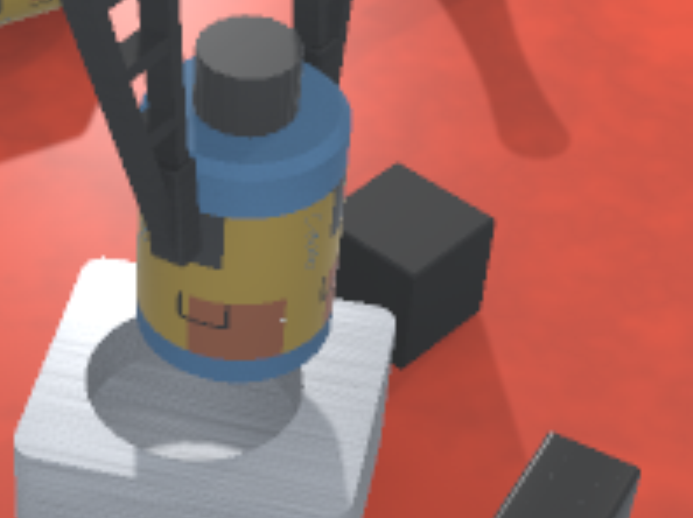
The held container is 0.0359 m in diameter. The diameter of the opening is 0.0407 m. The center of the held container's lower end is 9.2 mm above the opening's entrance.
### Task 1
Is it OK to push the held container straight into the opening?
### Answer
Not yet. Move the held container 6.7 mm left and 6.7 mm towards the camera. Then guide it straight in.
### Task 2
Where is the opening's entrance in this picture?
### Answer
(194, 379)
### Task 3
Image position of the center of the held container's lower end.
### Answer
(233, 321)
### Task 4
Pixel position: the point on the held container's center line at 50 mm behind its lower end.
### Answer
(245, 107)
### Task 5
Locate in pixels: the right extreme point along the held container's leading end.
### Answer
(319, 325)
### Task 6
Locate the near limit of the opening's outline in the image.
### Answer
(189, 460)
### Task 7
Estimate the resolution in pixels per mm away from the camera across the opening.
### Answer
3.8
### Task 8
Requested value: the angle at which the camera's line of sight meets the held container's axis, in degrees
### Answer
46°
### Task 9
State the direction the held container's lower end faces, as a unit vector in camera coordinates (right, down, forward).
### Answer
[0.03, 0.73, 0.68]
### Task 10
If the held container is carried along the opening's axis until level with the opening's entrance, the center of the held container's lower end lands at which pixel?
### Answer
(230, 356)
